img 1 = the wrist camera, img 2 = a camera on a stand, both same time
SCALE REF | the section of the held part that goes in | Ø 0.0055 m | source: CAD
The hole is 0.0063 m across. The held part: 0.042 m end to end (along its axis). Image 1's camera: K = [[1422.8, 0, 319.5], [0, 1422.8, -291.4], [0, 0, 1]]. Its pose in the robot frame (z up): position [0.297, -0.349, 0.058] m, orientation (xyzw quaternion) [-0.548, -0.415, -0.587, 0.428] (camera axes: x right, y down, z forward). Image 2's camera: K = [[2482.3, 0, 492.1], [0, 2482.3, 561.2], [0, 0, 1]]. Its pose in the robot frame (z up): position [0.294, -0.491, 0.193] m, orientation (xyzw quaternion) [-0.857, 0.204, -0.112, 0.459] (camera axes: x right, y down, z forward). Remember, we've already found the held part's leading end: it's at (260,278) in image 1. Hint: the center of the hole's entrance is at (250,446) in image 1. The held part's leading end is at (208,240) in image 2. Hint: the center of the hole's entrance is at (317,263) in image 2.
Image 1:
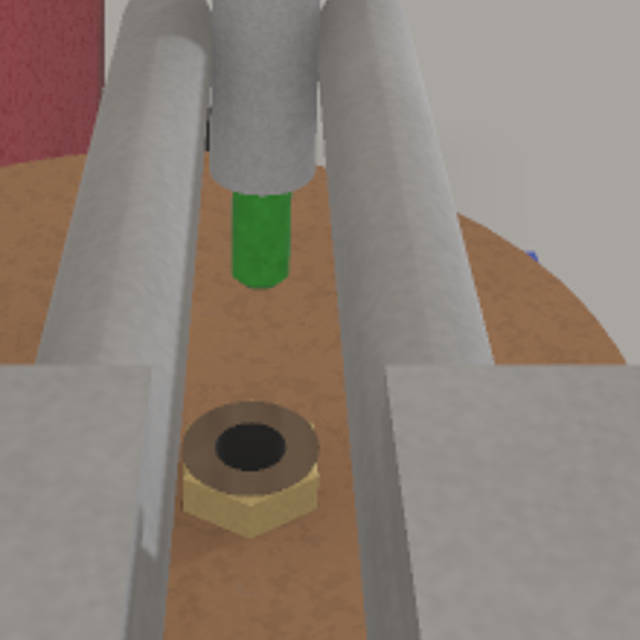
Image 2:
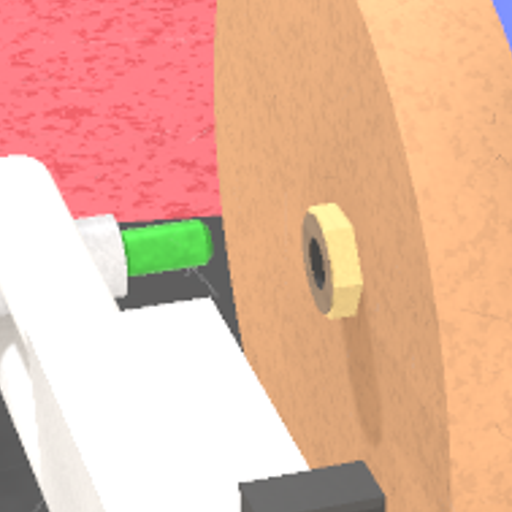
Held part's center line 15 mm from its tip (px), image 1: (263,128)
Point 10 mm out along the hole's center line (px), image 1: (252,344)
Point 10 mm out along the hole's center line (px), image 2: (235,276)
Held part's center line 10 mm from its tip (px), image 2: (126,253)
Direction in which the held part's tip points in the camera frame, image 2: [0.94, -0.19, 0.29]
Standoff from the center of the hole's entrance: 11 mm
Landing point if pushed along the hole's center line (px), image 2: (295,227)
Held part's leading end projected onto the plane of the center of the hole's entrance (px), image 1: (257,383)
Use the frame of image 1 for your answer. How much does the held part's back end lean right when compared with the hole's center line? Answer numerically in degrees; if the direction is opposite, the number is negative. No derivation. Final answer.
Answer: 0
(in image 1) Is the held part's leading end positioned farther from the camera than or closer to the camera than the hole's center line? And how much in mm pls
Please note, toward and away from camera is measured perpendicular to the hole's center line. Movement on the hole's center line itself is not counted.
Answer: 9 mm farther
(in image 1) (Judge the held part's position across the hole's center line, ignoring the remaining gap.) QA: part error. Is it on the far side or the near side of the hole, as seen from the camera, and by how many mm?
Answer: Far side, 9 mm
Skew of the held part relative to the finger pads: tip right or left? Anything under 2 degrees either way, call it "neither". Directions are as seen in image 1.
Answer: neither
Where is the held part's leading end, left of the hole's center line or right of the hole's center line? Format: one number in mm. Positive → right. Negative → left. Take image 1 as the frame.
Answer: 1
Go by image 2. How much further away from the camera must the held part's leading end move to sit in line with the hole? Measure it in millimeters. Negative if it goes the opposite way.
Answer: -7
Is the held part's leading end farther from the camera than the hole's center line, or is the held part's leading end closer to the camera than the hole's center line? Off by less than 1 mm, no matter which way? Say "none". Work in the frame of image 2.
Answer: Farther
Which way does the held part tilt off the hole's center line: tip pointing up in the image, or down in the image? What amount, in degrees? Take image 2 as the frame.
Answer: 0 degrees
